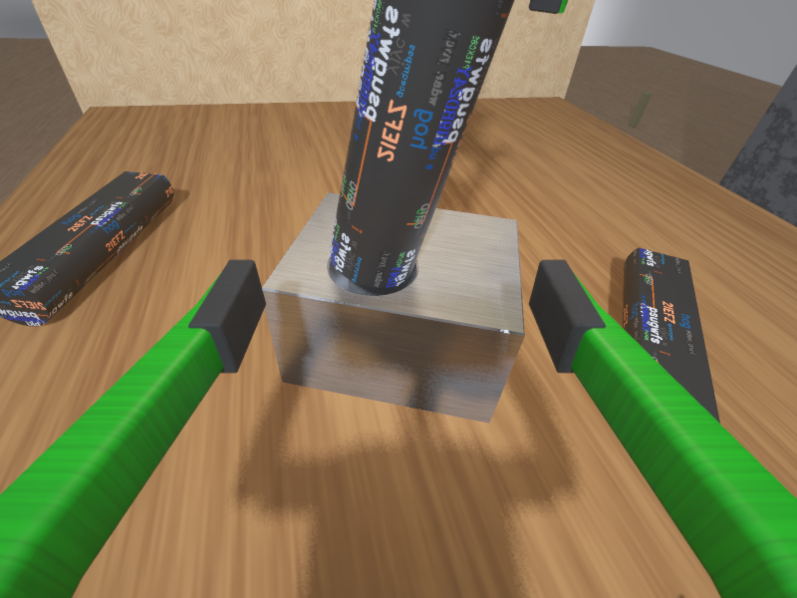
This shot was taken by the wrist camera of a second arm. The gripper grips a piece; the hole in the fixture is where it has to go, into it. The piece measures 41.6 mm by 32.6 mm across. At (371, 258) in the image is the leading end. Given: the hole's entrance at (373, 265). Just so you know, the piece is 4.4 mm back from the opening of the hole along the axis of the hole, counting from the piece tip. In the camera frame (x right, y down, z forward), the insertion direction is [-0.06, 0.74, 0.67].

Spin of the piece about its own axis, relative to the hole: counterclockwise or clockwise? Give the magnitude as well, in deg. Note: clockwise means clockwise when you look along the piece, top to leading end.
8° clockwise
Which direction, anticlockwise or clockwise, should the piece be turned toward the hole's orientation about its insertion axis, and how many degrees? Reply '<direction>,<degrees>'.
anticlockwise,8
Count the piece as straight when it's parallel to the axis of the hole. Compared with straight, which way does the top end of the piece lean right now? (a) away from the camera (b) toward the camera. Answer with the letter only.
b
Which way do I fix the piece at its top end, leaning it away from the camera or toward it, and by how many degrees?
Away from the camera, 2°
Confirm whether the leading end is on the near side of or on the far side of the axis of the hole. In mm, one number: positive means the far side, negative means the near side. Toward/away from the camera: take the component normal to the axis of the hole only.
-0.4
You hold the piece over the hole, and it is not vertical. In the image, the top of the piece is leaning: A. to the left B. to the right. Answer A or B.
B
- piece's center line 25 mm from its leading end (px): (383, 216)
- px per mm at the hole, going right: 2.0
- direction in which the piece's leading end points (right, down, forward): [-0.26, 0.69, 0.68]
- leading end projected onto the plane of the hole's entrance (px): (371, 265)
